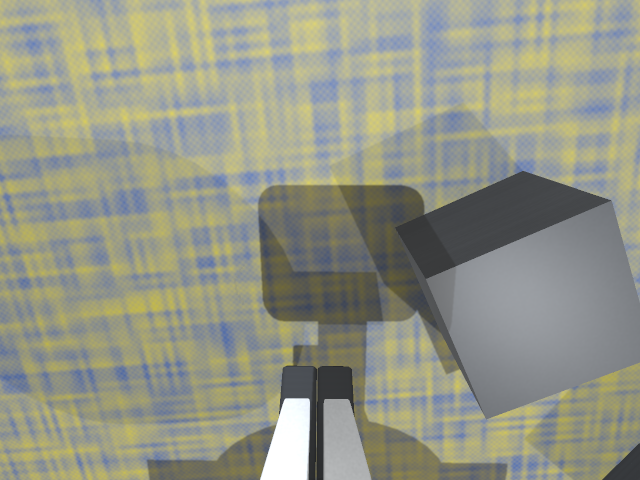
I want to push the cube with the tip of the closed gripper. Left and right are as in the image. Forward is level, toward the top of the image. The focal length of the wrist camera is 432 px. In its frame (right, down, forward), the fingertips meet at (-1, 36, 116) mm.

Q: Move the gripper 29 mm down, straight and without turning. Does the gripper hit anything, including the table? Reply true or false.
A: true

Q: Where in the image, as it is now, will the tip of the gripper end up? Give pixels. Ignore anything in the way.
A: (317, 323)

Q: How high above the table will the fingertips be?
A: -3 mm
